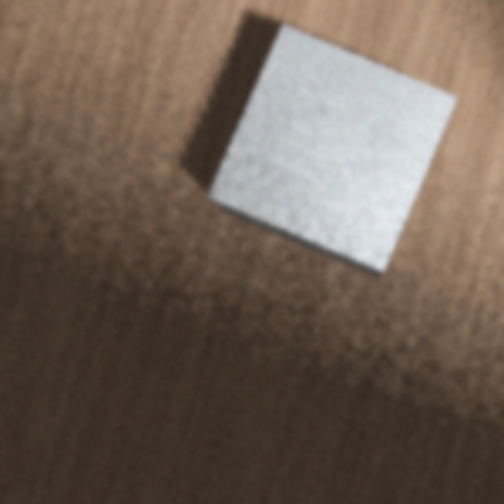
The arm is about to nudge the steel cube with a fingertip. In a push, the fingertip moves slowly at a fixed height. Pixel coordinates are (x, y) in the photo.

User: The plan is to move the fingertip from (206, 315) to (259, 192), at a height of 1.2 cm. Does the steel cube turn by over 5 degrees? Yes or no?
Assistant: Yes

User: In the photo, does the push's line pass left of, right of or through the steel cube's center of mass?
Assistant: Left of it

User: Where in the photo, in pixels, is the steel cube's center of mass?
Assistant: (333, 160)

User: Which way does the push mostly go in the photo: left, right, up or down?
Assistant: up
